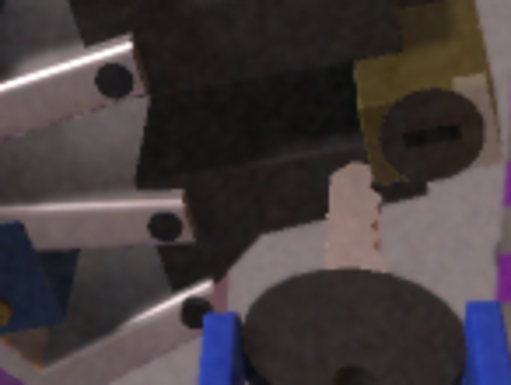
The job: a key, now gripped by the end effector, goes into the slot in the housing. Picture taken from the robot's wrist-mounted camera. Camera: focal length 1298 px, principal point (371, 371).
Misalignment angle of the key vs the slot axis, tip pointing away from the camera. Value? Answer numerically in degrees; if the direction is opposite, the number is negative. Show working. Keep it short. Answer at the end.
If it were straight, the key would be seen about 33° from end-on
It's seen about 32° from end-on
Its rear end leans 33 - 32 = 1° toward the camera, so its tip points away from the camera
Answer: +1
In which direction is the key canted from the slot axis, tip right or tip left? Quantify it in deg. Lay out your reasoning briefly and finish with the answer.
Tip at (359, 170)
30 mm back along its center line: (354, 334)
If it were straight, that would be at (369, 338)
The difference has a component of 13.8 px left
At about 10.3 px/mm, that's 13.8 / 10.3 = 1.3 mm
Its rear end leans asin(1.3 / 30) = 2° that way, so its tip points right
Answer: Right, 2 degrees
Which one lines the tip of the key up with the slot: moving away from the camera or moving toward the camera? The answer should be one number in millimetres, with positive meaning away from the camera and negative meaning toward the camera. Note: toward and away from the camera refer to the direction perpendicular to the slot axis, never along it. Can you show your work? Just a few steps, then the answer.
Tip at (359, 170), slot at (432, 136)
Gap along the axis ≈ 4.7 mm
Pushed straight in, it lands at (357, 148)
Its miss has a component of 4.9 px away from the camera
Scale that way ≈ 7.4 px/mm
Offset = 4.9 / 7.4 = 0.7 mm
Answer: -0.7
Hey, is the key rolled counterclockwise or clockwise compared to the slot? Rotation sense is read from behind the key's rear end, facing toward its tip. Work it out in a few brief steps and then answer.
Across its tip, its midline runs from (350, 170) to (367, 171)
Matched to the slot, that would run from (350, 171) to (367, 169)
So it's rolled about 15° clockwise
Answer: Clockwise
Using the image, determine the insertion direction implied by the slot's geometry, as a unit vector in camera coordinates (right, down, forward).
[-0.04, -0.66, 0.75]
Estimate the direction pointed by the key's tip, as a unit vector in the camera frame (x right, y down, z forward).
[0.01, -0.65, 0.76]
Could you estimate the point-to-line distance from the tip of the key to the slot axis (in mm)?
8.8 mm
